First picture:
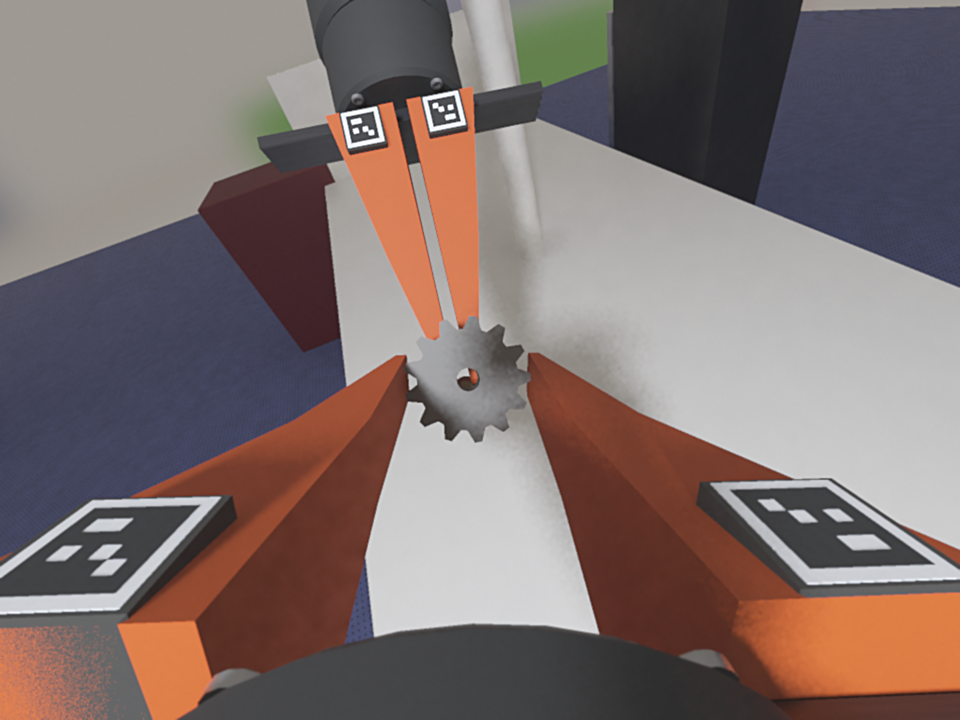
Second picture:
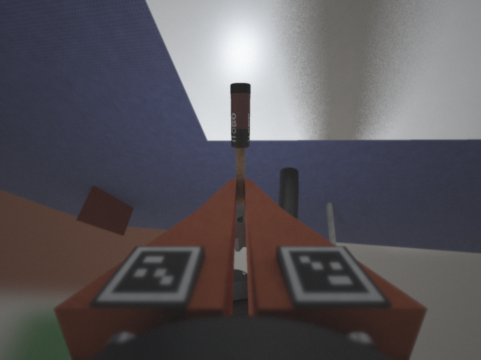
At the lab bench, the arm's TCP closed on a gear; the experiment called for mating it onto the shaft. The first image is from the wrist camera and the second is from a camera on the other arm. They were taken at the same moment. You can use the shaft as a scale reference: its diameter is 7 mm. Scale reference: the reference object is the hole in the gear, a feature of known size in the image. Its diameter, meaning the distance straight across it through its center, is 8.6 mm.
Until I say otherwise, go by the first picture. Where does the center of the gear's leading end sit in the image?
[466, 377]
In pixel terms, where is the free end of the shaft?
[465, 389]
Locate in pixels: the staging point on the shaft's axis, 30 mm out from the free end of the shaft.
[465, 389]
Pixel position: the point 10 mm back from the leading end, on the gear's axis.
[468, 379]
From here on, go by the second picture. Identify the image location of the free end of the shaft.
[240, 203]
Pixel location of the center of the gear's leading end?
[242, 219]
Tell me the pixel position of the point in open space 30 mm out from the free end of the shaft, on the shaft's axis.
[240, 236]
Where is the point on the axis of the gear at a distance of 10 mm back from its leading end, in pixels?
[242, 229]
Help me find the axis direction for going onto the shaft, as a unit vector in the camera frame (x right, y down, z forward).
[0.00, -0.95, -0.30]
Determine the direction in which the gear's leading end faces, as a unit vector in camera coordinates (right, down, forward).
[-0.04, -0.92, -0.38]
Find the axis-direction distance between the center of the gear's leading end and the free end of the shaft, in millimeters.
11.9 mm
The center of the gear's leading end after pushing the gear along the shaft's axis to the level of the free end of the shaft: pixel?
[242, 205]
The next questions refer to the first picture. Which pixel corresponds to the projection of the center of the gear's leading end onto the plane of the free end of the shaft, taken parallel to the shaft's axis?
[466, 378]
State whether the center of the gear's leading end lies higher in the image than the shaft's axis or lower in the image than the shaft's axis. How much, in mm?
higher, 4.6 mm
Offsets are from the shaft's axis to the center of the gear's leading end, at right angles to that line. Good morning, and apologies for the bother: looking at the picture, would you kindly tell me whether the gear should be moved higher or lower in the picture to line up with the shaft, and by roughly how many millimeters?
Lower, by 4.6 mm
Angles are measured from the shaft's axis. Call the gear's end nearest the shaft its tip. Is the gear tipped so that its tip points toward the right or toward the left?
Its tip points toward the left.
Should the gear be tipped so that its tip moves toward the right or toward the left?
Its tip should move toward the right.
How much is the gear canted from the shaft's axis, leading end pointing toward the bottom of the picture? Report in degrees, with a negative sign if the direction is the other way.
-5
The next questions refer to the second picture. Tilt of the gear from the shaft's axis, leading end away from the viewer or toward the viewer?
toward
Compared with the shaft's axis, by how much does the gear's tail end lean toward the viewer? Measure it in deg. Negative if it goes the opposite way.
-5
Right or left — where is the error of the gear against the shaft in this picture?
Right
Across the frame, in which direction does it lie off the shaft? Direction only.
right
